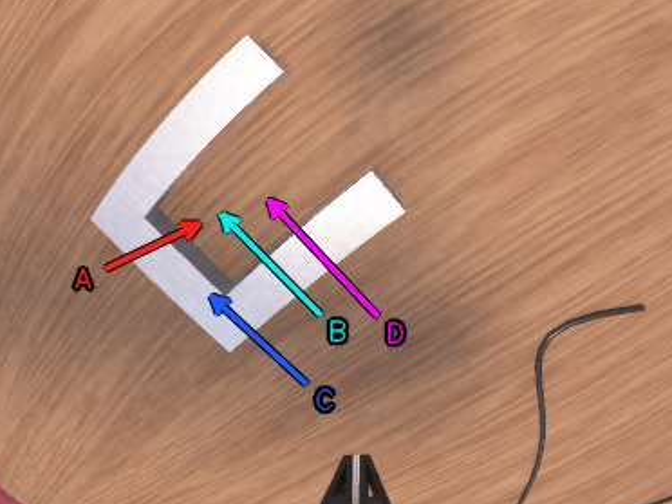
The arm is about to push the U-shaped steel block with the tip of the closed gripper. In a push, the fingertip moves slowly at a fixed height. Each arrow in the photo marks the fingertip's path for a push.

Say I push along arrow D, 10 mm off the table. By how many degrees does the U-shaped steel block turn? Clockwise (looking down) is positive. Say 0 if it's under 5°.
-18
